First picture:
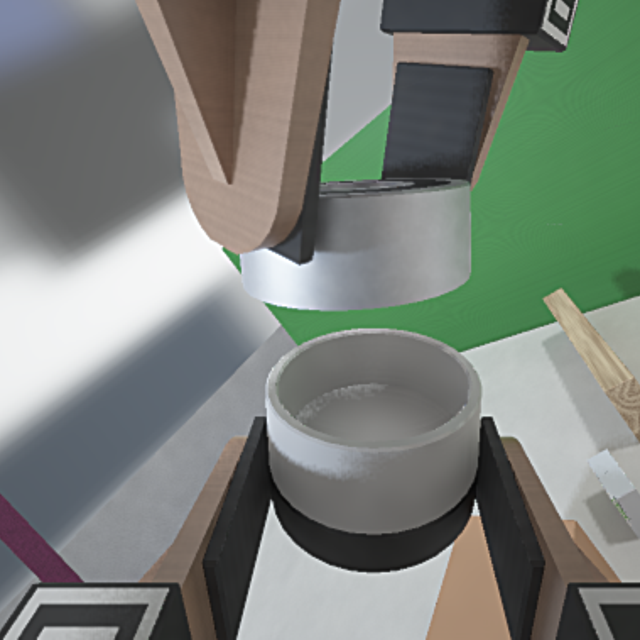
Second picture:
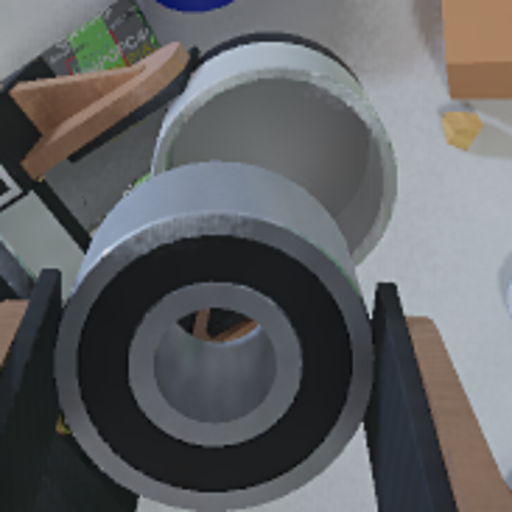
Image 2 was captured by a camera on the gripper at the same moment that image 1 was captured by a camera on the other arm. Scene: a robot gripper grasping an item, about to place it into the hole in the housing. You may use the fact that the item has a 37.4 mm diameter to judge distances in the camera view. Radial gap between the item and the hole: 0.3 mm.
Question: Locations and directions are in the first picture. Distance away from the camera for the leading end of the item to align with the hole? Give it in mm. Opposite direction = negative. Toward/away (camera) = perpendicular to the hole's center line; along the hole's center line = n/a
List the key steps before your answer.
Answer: The first picture: leading end at [357, 270], hole at [373, 373]
The second picture: leading end at [218, 293], hole at [274, 186]
Let g be the gap along the axis, d the offset away from the first picture's camera, and s the offset to the right in the first picture
s ≈ -2.9 mm
In the first picture it looks 16.5 mm out along the axis: 0.86 g + 0.51 d + 0.01 s = 16.5
In the second picture it looks -9.1 mm across the axis (right is positive): 0.86 d + 0.5 s = -9.1
Solving: g = 24.5 mm, d = -8.9 mm
Final answer: 8.9

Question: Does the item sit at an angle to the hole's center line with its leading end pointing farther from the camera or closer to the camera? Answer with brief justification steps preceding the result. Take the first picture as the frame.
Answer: If it were straight, the item would be seen about 73° from end-on
It's seen about 75° from end-on
Its tail end leans 75 - 73 = 2° farther from the camera, so its leading end points closer to the camera
Final answer: closer
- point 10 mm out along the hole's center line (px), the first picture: [373, 327]
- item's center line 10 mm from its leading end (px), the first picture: [354, 211]
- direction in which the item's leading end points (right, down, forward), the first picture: [0.04, 0.99, 0.17]
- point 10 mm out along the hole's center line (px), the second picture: [277, 216]
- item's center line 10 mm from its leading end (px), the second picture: [216, 341]
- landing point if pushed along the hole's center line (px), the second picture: [223, 202]
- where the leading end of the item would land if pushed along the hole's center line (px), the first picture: [358, 400]

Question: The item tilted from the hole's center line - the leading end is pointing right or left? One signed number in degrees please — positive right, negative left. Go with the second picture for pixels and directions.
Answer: 0

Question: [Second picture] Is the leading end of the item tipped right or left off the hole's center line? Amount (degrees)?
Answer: 0°
